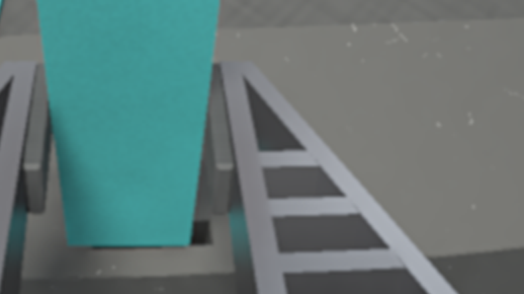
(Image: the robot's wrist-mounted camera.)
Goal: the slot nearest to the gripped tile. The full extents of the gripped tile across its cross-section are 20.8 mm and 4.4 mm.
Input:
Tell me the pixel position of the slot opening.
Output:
(150, 234)
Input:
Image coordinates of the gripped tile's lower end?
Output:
(128, 235)
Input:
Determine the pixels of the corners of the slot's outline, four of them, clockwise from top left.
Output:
(89, 223), (209, 219), (211, 244), (90, 248)
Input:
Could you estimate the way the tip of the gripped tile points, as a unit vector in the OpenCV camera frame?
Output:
[0.00, 0.64, 0.77]
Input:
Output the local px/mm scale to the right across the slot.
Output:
5.7
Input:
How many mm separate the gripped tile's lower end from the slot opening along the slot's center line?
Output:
3.6 mm
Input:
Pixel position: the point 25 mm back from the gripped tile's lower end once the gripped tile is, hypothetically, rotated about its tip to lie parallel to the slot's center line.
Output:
(128, 165)
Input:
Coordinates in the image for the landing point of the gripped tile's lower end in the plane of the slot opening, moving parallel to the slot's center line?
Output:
(128, 243)
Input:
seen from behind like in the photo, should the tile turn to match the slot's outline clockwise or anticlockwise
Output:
anticlockwise
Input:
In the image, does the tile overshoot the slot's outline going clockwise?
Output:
Yes.
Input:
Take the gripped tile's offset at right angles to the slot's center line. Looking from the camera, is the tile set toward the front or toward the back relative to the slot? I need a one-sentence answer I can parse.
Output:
It is set toward the front.
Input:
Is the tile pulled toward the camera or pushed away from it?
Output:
pulled
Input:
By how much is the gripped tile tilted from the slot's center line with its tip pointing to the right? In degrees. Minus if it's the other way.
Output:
0
